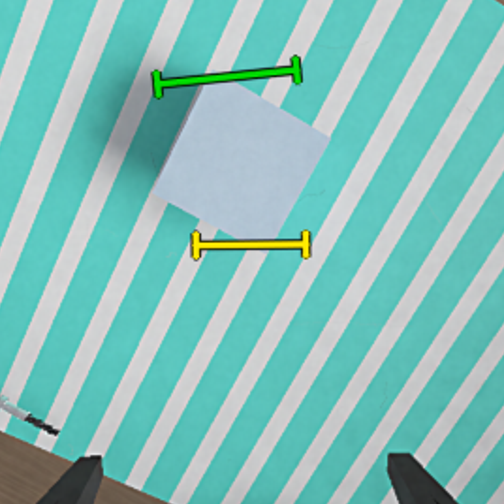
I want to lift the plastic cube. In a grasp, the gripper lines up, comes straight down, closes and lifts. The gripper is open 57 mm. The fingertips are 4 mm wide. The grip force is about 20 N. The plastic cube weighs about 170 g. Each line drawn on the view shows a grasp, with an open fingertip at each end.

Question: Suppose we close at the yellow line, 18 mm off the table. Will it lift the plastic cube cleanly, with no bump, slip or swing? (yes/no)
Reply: no
